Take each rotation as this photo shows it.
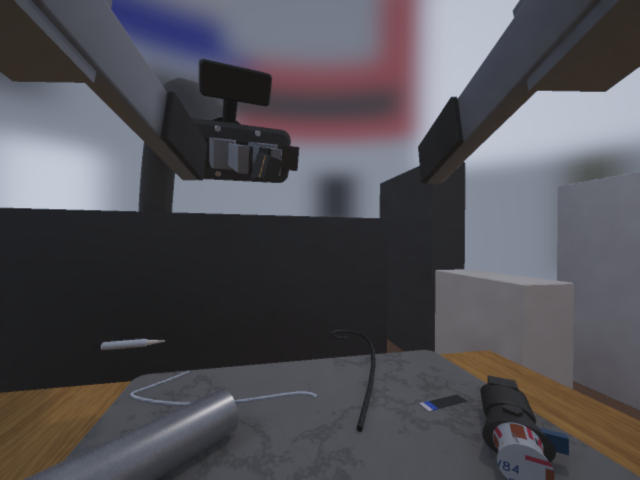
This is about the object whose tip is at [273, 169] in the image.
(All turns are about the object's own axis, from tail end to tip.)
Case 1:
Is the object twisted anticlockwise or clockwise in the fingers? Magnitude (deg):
14.3° clockwise
